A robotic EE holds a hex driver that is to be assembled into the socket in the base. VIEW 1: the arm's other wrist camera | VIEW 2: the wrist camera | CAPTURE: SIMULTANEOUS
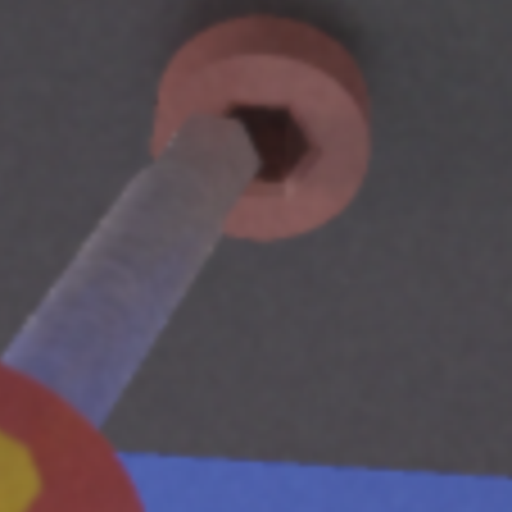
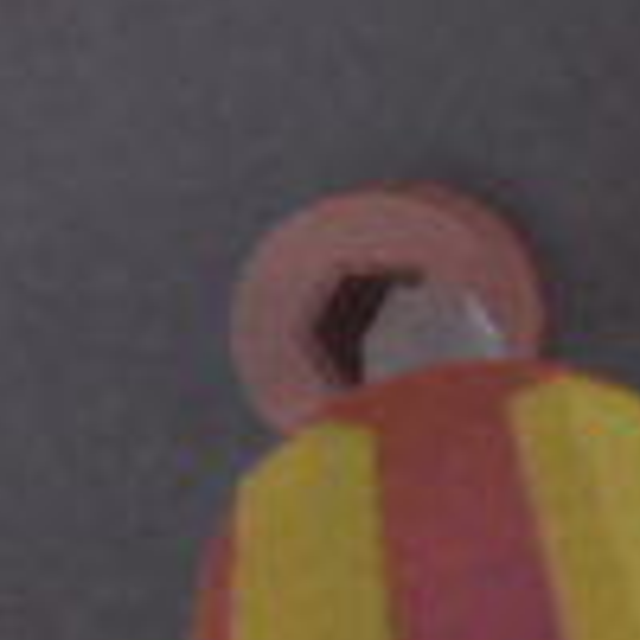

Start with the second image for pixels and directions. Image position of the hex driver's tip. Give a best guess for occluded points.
(431, 338)
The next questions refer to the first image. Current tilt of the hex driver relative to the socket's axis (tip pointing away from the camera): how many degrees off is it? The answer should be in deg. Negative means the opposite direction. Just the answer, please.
4
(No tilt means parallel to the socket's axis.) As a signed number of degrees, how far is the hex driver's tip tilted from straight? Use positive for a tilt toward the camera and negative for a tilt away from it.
-4°
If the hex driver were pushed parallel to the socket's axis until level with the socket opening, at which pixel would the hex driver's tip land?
(216, 145)
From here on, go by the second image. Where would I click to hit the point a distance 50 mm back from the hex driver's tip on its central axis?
(478, 612)
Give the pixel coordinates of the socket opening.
(376, 333)
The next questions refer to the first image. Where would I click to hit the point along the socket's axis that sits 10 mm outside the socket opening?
(255, 220)
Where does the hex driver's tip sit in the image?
(215, 152)
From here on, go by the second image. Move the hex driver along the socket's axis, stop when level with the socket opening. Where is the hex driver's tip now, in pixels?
(435, 335)
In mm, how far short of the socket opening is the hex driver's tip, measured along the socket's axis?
1 mm
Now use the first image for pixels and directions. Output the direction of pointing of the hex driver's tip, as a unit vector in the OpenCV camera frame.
[0.36, -0.53, 0.77]
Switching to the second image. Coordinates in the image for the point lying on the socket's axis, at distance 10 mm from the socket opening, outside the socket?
(333, 364)
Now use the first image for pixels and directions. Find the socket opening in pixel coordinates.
(259, 150)
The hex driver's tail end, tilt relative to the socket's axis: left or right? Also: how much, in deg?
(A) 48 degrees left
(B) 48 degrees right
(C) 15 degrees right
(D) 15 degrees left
D
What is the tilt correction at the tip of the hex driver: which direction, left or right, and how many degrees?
Left, 15°
